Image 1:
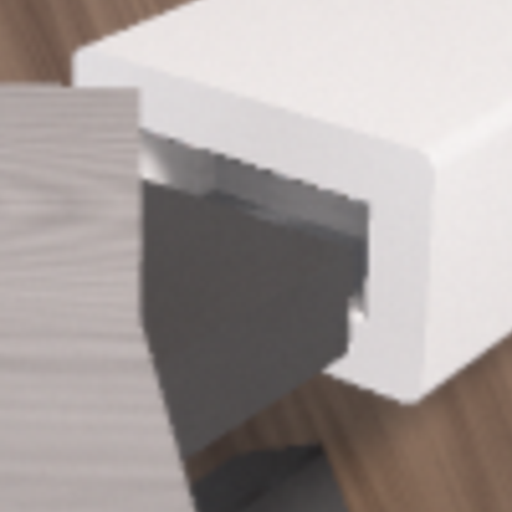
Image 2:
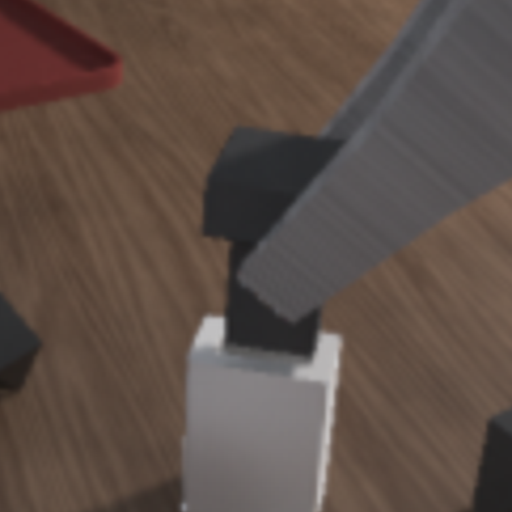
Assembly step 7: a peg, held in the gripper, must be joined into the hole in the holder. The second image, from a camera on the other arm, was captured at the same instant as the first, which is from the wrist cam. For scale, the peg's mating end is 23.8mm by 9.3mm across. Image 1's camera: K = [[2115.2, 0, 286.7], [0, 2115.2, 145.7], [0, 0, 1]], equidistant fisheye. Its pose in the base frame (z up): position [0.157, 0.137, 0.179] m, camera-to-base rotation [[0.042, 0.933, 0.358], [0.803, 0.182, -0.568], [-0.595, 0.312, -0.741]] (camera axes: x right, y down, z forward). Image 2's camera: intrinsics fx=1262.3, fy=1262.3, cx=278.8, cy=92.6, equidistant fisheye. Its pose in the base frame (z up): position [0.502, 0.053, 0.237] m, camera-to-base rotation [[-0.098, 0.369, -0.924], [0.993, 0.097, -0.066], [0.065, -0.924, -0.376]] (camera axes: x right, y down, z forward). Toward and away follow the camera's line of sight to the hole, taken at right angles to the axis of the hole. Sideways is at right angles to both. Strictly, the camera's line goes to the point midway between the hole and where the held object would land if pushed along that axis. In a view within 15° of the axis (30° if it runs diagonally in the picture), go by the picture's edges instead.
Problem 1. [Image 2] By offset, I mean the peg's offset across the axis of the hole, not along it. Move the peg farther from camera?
Yes
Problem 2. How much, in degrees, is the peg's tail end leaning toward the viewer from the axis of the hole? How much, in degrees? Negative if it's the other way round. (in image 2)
-1
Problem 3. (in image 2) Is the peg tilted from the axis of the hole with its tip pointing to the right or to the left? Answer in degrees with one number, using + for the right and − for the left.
-1
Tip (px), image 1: (232, 260)
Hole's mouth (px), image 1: (242, 221)
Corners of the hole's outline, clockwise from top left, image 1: (130, 130), (364, 207), (359, 316), (131, 233)
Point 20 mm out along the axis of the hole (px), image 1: (83, 308)
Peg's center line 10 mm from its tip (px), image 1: (155, 302)
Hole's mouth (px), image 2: (265, 348)
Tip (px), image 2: (271, 341)
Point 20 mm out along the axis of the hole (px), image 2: (270, 283)
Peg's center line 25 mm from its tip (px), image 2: (279, 257)
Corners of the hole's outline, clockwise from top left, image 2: (224, 331), (314, 345), (308, 365), (216, 351)
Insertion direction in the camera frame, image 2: [-0.07, 0.92, 0.38]
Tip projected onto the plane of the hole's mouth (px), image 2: (270, 352)
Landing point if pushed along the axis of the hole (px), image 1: (257, 245)
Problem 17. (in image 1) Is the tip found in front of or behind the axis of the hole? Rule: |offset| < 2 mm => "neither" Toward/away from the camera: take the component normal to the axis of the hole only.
neither
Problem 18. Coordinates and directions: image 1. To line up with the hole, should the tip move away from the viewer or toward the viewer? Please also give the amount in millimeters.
0 mm
